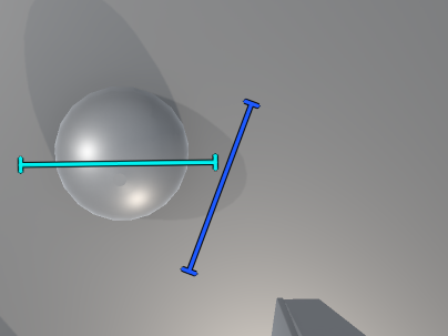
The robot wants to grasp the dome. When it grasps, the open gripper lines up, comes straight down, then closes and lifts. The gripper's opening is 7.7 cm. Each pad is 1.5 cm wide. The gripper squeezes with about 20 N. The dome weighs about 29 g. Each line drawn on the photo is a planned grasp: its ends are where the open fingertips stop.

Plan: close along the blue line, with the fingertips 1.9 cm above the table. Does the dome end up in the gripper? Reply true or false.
false
